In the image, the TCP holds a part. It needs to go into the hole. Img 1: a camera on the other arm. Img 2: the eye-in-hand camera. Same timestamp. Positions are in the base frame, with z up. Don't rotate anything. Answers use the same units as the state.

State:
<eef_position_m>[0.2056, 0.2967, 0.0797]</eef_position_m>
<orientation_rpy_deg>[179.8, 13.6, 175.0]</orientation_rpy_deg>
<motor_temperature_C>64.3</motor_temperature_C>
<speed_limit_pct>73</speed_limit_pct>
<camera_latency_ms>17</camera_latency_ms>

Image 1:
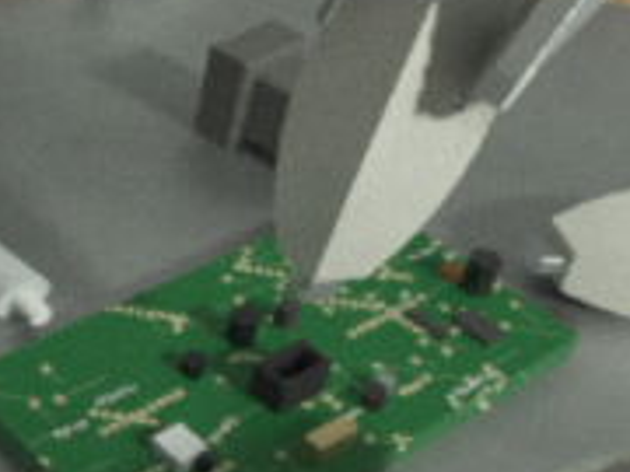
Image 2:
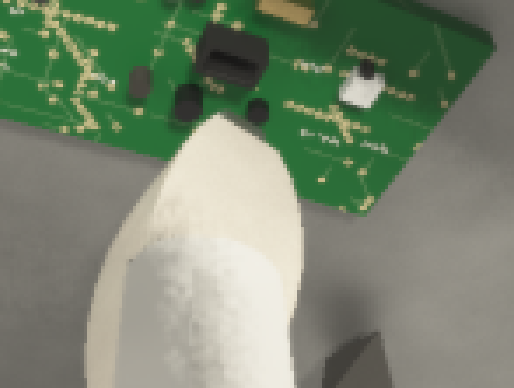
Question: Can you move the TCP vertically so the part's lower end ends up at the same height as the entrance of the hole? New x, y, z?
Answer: [0.2056, 0.2967, 0.0621]
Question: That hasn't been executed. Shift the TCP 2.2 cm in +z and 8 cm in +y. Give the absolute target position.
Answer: [0.2056, 0.3767, 0.1017]
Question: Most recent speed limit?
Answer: 73%
